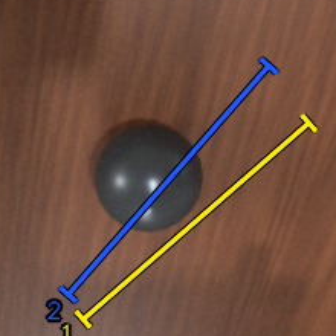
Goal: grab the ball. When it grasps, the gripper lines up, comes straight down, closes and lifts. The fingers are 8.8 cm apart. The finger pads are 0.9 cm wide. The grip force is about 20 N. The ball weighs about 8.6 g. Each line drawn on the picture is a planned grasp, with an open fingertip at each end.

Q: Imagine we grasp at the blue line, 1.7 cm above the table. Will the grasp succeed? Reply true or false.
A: true
